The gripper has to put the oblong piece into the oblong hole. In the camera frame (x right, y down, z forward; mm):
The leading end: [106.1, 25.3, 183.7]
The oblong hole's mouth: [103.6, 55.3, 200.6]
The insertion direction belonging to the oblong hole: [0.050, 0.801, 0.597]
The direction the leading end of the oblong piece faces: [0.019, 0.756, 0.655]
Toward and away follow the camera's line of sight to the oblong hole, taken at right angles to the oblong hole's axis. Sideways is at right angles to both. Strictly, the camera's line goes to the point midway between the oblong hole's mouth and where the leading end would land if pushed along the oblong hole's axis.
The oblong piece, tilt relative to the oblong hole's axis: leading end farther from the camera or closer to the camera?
farther

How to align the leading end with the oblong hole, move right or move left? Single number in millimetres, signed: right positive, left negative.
-0.7

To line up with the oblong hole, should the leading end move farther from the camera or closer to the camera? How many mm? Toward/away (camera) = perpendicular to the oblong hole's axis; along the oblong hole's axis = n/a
closer, 6.0 mm

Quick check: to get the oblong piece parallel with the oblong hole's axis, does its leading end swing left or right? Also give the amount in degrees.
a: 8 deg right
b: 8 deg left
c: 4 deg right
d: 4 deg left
c
